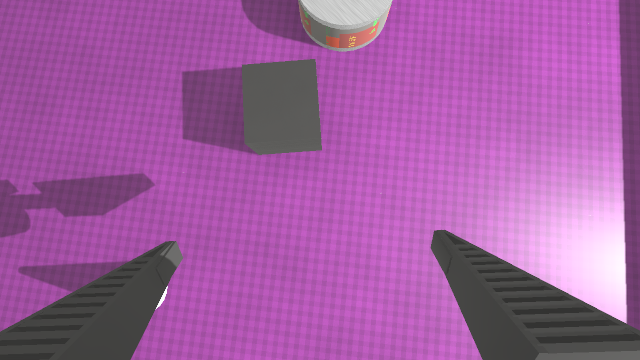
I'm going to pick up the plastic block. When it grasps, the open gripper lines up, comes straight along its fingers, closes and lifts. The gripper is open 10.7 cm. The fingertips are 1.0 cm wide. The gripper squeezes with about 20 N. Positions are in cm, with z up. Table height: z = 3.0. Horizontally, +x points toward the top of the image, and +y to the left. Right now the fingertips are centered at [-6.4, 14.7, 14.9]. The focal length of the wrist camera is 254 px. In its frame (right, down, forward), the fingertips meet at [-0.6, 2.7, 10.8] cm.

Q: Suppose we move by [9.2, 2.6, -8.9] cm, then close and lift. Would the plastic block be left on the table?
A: No.
